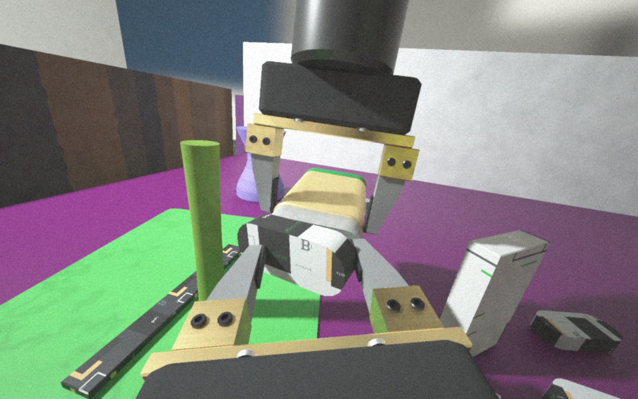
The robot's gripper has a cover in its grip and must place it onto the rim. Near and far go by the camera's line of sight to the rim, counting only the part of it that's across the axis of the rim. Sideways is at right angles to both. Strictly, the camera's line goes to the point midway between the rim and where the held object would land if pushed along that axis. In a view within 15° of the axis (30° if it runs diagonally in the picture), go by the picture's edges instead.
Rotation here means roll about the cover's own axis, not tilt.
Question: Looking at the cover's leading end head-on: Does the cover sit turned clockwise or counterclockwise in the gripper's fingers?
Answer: counterclockwise
